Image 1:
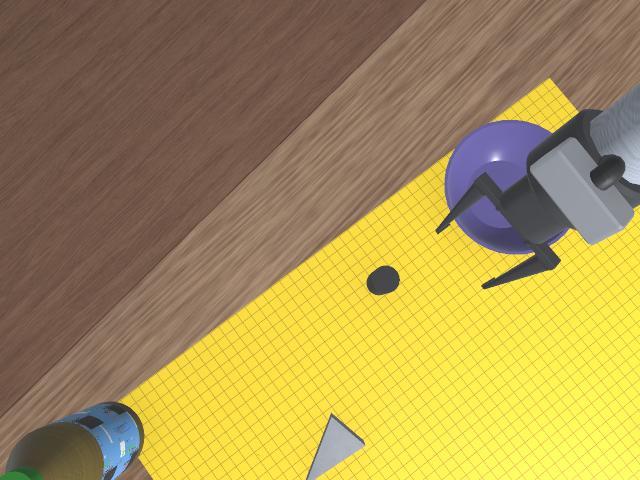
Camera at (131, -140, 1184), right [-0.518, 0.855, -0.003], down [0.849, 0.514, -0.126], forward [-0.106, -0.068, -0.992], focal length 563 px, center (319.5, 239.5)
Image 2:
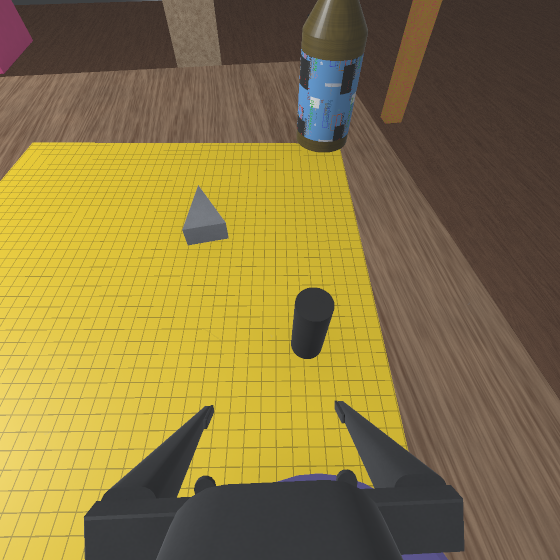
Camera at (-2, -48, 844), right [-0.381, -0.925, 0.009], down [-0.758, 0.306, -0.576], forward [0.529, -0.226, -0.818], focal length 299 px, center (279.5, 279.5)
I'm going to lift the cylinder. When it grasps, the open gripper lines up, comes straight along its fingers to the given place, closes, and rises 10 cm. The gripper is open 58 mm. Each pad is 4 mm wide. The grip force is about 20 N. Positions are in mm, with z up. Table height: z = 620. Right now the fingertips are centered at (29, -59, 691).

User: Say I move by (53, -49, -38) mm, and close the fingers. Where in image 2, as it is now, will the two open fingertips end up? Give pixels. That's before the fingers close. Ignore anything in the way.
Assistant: (270, 320) and (351, 317)

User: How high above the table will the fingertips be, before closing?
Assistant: 32 mm

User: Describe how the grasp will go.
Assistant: It's held firmly, and lifts cleanly.

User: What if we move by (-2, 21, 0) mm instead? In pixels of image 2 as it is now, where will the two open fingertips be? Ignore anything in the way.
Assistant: (170, 432) and (295, 427)

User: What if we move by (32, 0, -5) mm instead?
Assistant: (200, 353) and (305, 350)

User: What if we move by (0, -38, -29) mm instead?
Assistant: (286, 393) and (383, 390)

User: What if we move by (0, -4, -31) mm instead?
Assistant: (230, 418) and (331, 414)
